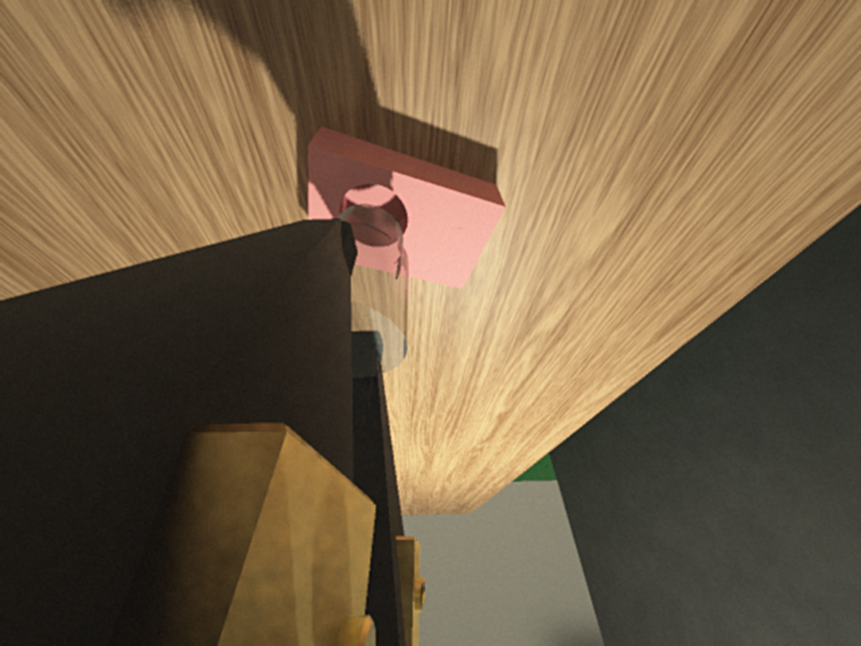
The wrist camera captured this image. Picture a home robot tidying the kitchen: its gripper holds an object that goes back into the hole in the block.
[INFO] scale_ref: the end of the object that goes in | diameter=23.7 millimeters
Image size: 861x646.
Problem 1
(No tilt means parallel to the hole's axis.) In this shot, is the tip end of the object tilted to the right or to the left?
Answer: It's tilted to the right.

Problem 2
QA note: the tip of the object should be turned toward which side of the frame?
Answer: Left

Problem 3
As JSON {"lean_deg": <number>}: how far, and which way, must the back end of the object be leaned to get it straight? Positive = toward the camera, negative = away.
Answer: {"lean_deg": -9}

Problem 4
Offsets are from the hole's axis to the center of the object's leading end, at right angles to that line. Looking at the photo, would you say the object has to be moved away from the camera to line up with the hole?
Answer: No

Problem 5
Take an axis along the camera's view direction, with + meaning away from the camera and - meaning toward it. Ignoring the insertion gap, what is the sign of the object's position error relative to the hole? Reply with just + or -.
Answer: +

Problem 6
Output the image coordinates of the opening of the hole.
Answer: (374, 218)

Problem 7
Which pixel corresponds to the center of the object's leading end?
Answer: (369, 238)

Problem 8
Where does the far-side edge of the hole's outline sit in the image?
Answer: (369, 246)

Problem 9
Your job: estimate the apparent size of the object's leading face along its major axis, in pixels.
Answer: 69 px

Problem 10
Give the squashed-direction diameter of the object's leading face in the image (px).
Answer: 60 px

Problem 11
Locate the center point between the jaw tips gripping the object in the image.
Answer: (351, 297)

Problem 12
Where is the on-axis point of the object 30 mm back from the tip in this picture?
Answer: (354, 285)

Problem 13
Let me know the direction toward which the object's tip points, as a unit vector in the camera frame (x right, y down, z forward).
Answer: [-0.03, -0.65, 0.76]

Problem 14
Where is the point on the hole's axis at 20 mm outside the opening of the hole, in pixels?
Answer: (368, 251)

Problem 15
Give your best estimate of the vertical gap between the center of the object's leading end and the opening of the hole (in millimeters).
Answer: 9 mm

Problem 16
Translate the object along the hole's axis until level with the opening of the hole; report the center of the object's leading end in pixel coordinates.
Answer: (371, 224)

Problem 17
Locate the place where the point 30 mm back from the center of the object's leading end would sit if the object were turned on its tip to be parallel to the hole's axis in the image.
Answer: (357, 299)

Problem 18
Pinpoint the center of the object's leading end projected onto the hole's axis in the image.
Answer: (371, 232)
